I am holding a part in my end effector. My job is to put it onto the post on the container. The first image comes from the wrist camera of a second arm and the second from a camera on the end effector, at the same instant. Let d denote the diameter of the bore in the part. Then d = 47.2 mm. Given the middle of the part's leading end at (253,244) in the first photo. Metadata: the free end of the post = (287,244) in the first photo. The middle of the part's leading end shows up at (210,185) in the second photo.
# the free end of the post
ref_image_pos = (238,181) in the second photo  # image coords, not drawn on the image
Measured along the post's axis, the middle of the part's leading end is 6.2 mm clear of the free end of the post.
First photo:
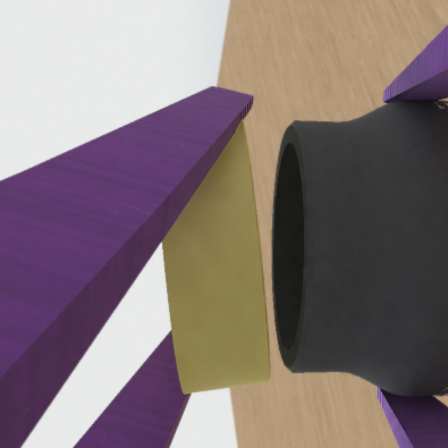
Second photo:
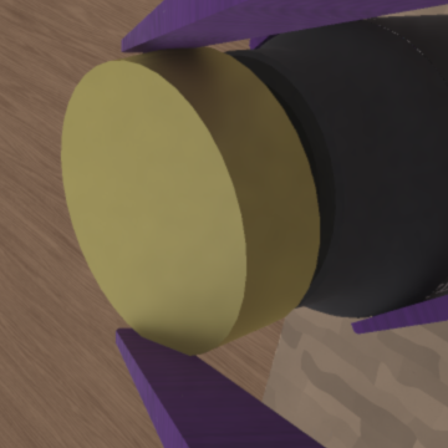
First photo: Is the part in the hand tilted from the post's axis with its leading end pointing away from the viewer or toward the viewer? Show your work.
If it were straight, the part would be seen about 84° from end-on
It's seen about 88° from end-on
Its tail end leans 88 - 84 = 4° away from the viewer, so its leading end points toward the viewer
Answer: toward
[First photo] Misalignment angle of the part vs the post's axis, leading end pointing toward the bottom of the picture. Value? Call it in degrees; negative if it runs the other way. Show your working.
Leading end at (253,244)
10 mm back along its center line: (199,250)
If it were straight, that would be at (199,244)
The difference has a component of 6.6 px toward the bottom of the picture
At about 5.49 px/mm, that's 6.6 / 5.49 = 1.2 mm
Its tail end leans asin(1.2 / 10) = 7° that way, so its leading end points toward the top of the picture
Answer: -7
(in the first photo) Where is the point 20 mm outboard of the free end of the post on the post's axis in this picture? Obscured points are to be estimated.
(178,244)
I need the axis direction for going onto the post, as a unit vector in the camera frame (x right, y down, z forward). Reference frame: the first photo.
[0.98, 0.03, 0.19]
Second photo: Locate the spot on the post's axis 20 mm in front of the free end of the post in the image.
(145,195)
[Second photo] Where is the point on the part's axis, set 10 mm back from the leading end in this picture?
(164,200)
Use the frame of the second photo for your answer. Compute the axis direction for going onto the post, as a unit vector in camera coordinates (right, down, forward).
[0.88, -0.08, 0.48]
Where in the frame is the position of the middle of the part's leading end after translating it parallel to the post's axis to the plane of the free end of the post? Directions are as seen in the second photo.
(238,181)
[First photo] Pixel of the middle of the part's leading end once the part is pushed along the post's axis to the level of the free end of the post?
(286,244)
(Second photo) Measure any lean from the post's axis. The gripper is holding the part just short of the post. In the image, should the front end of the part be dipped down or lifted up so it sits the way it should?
down
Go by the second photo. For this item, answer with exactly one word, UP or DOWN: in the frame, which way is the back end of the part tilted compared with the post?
DOWN
